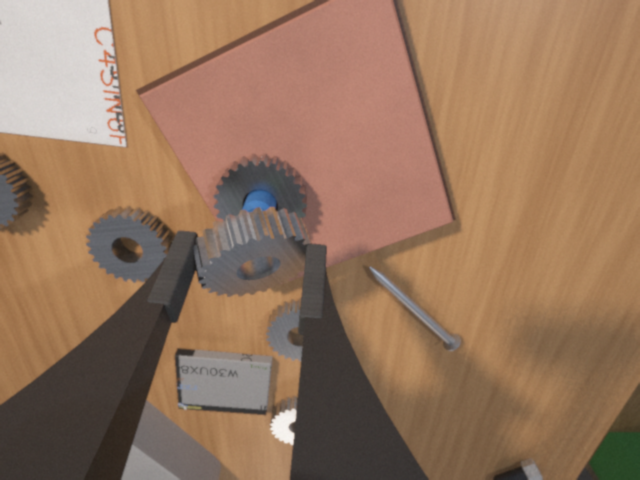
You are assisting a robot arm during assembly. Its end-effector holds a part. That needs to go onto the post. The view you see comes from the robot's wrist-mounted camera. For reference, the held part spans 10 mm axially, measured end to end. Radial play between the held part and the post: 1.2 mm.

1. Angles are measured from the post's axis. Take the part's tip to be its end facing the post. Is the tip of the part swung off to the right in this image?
No.

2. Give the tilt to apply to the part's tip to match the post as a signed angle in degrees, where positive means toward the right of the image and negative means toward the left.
+27°

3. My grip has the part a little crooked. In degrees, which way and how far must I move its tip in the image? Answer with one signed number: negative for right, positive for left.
-27°

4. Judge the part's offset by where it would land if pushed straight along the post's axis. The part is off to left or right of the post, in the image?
Right

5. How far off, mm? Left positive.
-0.8 mm

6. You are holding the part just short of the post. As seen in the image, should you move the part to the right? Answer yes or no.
No

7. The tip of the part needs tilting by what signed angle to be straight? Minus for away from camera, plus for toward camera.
-24°

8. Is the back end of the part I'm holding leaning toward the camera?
No.

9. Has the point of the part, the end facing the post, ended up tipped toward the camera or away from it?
Toward the camera
